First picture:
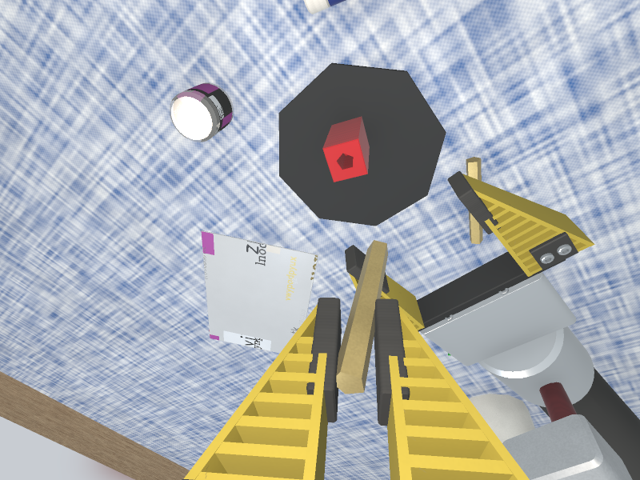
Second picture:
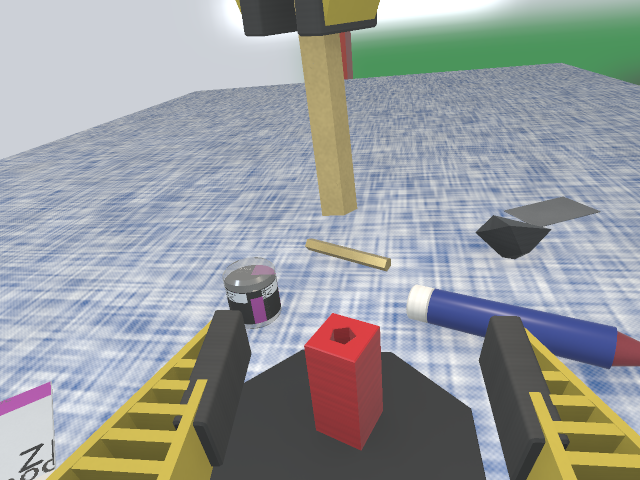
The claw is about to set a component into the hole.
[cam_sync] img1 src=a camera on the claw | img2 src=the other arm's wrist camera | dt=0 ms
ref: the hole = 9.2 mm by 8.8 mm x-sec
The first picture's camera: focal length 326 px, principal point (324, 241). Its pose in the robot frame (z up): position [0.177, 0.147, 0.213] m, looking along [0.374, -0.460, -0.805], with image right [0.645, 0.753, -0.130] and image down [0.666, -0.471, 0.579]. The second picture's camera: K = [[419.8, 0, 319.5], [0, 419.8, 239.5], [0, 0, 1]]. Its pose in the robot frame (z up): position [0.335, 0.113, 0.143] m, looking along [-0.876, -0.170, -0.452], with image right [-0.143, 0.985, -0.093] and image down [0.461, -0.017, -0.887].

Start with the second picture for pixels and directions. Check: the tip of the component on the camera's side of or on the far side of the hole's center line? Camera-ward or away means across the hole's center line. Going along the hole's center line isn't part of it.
camera's side

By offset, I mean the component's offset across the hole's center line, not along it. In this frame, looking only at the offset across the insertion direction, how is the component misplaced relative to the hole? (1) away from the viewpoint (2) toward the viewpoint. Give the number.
2

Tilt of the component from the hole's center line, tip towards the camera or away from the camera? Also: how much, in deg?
towards, 8°

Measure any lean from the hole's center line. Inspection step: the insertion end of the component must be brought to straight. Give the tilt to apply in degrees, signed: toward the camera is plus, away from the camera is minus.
-8°

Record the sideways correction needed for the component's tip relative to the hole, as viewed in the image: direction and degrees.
Left, 2°

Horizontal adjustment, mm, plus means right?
-2 mm

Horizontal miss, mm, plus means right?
2 mm

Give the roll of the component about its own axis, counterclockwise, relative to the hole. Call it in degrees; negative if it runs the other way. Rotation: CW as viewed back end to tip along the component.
11

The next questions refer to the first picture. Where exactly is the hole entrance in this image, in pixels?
(345, 161)

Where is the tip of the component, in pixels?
(378, 248)

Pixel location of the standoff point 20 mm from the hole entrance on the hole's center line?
(342, 177)

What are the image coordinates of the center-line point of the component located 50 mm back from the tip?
(357, 341)

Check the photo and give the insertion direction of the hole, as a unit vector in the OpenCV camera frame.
[0.13, -0.58, 0.81]

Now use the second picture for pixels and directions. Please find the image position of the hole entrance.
(342, 334)

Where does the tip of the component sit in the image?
(338, 210)

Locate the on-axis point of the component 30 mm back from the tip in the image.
(322, 77)

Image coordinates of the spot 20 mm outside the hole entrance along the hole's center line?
(338, 287)

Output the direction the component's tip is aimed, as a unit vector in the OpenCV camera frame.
[0.13, 0.94, 0.33]

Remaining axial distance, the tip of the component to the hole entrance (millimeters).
57 mm

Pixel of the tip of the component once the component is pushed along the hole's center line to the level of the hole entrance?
(352, 385)

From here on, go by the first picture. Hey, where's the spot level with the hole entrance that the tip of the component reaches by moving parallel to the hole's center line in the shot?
(378, 187)

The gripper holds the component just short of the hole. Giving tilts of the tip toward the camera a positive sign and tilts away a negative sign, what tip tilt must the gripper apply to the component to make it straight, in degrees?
+3°

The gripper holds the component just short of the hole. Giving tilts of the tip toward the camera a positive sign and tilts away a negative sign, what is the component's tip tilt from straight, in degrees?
-3°
